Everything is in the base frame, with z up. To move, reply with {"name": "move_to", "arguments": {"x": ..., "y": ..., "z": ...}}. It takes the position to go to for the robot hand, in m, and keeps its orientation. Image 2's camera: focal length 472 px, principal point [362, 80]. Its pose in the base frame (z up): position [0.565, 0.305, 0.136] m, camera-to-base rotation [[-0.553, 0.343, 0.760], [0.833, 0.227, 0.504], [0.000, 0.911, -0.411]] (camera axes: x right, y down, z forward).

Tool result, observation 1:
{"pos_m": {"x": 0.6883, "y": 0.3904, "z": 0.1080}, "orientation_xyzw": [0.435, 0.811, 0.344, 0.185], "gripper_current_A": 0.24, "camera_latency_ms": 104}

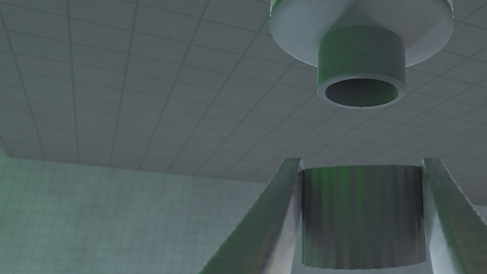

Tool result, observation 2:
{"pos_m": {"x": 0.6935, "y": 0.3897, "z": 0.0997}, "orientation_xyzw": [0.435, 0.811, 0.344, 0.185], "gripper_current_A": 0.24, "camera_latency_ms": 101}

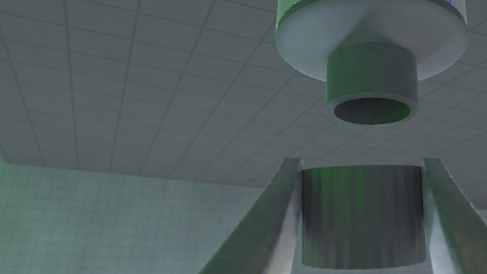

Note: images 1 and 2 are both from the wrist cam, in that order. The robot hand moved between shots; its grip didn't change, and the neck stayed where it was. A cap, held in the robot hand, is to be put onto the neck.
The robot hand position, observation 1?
{"x": 0.6883, "y": 0.3904, "z": 0.1080}

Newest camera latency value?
101 ms
